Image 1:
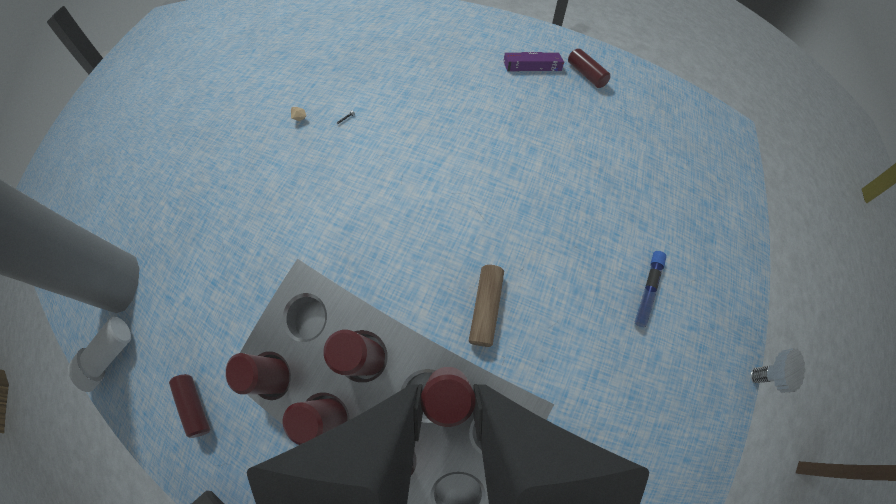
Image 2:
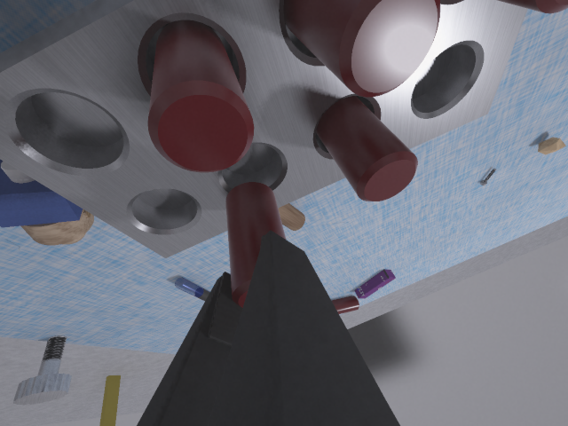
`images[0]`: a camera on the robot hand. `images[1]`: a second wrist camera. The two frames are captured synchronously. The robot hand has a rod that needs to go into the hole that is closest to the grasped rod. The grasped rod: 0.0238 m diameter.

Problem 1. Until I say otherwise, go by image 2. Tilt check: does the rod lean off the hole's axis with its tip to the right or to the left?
Right
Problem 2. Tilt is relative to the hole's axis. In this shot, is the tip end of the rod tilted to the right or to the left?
It's tilted to the right.
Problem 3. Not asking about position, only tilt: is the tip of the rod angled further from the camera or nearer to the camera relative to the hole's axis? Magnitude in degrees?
4° further
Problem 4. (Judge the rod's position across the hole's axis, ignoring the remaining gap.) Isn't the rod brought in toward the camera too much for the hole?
No
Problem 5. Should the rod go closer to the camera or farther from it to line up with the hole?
Closer
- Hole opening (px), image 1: (427, 396)
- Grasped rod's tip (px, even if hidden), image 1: (448, 386)
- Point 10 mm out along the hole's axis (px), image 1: (426, 397)
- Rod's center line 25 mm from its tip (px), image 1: (448, 392)
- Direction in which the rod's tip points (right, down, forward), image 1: [0.00, 0.26, 0.96]
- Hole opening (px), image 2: (253, 172)
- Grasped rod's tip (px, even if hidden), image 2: (250, 198)
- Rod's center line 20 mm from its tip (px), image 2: (255, 229)
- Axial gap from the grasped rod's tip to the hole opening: 3 mm
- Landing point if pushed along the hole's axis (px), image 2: (249, 193)
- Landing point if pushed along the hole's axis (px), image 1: (448, 386)
